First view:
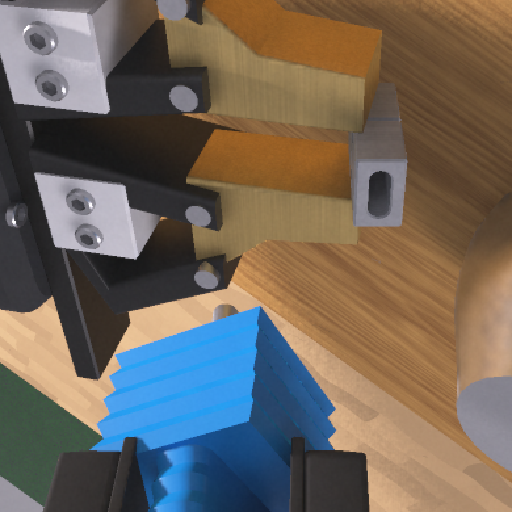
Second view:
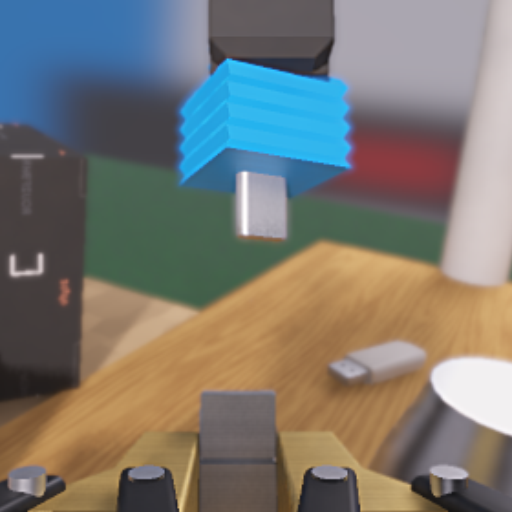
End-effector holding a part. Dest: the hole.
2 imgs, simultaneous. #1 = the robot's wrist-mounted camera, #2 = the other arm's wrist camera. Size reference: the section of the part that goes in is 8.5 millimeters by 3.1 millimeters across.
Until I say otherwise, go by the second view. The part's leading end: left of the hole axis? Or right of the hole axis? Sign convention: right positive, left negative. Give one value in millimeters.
4.0
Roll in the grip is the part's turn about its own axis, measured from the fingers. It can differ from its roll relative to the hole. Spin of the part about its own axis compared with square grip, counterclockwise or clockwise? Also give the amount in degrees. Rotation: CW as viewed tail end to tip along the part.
counterclockwise, 25°
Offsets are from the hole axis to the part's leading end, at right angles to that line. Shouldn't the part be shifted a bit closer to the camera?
No
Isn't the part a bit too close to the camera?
Yes
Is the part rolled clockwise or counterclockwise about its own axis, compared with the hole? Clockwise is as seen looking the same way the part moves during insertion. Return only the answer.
counterclockwise
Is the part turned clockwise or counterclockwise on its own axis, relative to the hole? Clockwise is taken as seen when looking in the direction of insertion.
counterclockwise
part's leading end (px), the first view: [235, 323]
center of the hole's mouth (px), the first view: [379, 195]
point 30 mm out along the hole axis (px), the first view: [395, 344]
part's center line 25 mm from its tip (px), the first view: [216, 496]
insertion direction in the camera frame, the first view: [0.00, -0.63, 0.77]
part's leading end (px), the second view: [261, 238]
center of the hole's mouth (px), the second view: [238, 390]
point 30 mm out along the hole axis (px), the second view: [238, 226]
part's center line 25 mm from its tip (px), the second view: [260, 87]
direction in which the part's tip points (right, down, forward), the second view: [0.00, 0.98, -0.22]
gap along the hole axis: 23.2 mm
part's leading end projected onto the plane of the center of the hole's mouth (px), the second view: [263, 394]
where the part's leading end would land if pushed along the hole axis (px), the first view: [247, 213]
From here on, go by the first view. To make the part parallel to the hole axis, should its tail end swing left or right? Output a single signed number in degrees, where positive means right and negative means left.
0
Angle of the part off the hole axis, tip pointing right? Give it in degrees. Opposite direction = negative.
0
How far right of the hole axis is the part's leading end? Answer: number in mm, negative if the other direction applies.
-20.3
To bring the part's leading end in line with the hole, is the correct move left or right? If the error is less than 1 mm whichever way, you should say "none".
right
